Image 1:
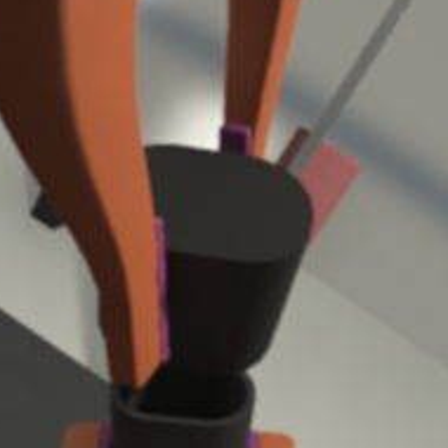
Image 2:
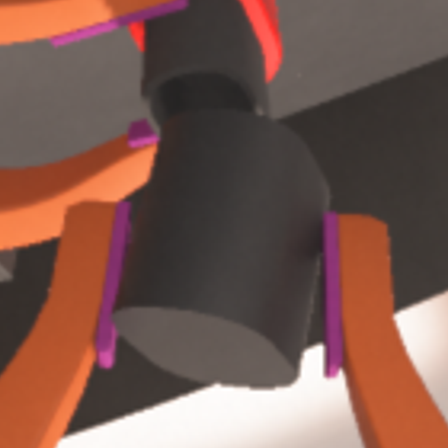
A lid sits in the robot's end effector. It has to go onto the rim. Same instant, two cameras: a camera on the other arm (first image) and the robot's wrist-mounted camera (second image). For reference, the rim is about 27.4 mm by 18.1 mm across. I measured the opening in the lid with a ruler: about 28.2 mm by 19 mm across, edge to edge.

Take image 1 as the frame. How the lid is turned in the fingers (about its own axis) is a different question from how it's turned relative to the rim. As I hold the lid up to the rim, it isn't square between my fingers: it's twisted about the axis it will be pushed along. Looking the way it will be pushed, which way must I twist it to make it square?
Clockwise
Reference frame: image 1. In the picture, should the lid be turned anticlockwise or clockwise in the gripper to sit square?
clockwise
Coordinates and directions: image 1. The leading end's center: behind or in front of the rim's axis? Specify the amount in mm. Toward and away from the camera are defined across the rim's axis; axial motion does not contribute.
6.2 mm behind
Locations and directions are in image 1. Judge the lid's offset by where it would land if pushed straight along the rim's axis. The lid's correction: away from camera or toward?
Toward the camera.
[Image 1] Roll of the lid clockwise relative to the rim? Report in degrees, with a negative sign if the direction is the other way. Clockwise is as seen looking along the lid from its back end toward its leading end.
0
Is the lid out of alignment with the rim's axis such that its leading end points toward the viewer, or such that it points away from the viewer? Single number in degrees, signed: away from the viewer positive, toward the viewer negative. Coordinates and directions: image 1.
17
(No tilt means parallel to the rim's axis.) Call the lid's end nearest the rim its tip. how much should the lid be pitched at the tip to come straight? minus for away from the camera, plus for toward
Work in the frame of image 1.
+17°
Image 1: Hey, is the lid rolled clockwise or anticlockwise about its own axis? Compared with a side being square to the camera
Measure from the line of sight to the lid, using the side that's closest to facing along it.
Anticlockwise
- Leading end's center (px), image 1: [186, 318]
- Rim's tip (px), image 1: [182, 388]
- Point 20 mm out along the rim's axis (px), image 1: [187, 300]
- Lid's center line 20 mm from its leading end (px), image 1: [199, 245]
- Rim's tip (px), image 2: [208, 123]
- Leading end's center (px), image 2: [247, 166]
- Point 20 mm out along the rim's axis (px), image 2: [212, 221]
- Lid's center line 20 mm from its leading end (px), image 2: [221, 284]
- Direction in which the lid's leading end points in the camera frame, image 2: [0.19, -0.79, 0.59]
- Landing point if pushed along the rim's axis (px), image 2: [243, 111]
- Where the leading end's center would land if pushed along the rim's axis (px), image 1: [183, 366]
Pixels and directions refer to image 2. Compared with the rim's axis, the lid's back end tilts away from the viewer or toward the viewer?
Away
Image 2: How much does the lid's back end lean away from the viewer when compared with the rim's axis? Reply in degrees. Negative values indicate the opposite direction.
10
